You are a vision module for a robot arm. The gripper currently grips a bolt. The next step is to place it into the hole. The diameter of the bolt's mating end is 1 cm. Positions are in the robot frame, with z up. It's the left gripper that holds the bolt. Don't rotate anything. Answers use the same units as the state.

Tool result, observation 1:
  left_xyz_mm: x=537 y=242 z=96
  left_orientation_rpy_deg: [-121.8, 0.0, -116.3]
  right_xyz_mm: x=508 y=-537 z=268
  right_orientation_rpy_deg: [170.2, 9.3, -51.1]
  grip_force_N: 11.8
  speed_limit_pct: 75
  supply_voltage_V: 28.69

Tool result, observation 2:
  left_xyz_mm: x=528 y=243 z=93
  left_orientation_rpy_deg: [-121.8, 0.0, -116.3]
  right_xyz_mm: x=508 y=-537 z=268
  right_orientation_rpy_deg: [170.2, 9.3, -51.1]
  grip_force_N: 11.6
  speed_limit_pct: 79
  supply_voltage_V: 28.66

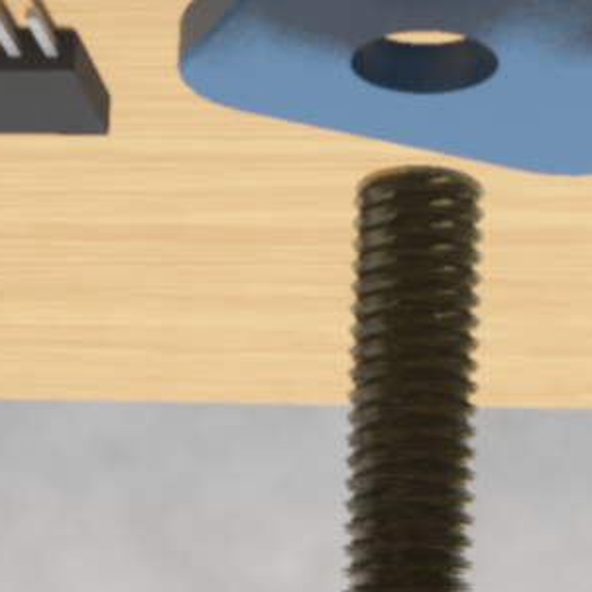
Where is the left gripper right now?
x=528 y=243 z=93
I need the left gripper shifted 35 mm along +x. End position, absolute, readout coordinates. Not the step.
x=563 y=243 z=93
